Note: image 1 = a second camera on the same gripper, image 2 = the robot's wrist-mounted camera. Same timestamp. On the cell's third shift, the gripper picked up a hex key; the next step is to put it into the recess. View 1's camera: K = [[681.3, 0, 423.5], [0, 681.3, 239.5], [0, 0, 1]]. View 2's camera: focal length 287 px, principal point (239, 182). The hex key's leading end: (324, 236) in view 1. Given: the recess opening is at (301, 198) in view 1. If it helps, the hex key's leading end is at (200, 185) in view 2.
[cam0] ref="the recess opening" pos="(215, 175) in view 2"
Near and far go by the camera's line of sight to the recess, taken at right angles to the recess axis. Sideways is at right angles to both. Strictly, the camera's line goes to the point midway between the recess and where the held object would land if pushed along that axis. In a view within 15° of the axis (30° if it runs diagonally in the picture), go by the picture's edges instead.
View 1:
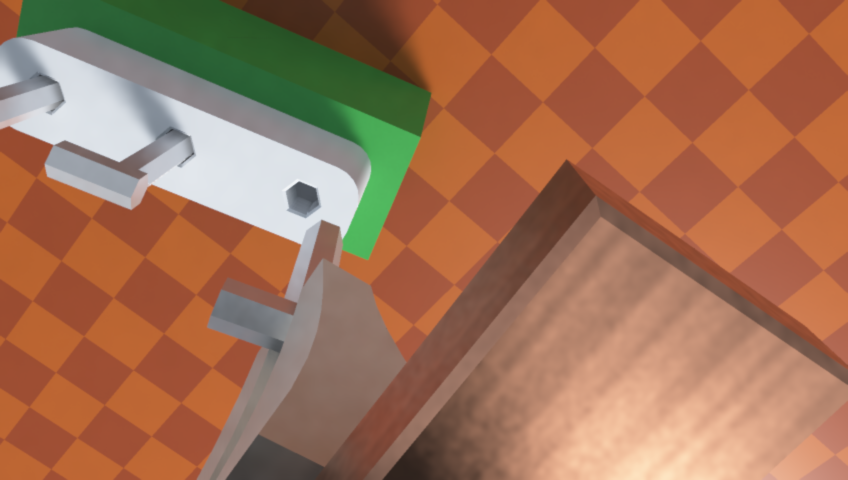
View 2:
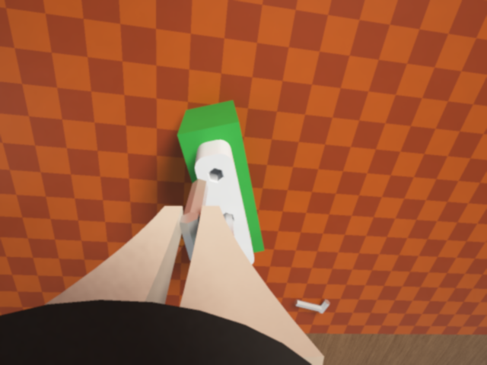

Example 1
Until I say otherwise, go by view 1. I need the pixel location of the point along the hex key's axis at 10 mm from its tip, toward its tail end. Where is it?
(319, 257)
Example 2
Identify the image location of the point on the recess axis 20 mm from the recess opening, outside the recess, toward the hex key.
(281, 229)
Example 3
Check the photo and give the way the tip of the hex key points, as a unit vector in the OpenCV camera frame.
[-0.04, -0.39, 0.92]
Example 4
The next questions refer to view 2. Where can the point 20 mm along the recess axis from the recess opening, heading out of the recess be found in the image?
(216, 192)
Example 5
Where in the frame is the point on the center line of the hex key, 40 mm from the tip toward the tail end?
(190, 230)
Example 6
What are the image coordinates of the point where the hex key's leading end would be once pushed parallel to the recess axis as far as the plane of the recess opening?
(202, 163)
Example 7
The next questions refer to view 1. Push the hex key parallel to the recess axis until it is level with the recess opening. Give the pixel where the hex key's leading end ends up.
(346, 193)
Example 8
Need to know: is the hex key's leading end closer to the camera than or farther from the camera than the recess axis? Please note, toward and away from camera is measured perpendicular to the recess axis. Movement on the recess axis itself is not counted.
Closer
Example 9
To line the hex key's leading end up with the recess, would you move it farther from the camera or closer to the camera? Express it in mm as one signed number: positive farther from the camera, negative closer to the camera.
7.0
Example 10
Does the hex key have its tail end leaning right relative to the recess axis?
Yes
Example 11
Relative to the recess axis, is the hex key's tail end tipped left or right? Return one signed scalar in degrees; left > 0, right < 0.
-4.7
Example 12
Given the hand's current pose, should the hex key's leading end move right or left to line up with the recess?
Left
